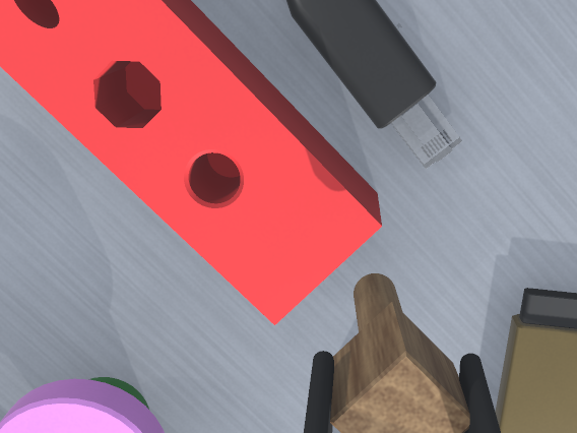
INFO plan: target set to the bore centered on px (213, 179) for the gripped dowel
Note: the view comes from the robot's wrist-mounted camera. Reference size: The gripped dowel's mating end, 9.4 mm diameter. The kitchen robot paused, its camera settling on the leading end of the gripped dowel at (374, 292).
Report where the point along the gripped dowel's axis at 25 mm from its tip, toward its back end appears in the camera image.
(382, 326)
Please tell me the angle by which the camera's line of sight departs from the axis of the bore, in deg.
14
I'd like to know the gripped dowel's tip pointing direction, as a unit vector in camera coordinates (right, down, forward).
[-0.07, -0.27, 0.96]
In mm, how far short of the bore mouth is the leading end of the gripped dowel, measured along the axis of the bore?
Unclear from nearly end-on: about 0 to 16 mm. A side view would settle it.
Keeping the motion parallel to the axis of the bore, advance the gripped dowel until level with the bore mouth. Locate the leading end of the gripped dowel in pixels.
(373, 275)
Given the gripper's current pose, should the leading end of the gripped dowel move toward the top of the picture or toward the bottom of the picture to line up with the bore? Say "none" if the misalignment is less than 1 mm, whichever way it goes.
up
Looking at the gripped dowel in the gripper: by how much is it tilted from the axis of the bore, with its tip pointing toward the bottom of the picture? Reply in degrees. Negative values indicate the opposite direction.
3
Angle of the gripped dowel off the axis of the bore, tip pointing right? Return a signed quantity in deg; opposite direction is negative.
-2
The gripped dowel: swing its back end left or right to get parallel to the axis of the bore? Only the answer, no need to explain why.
left
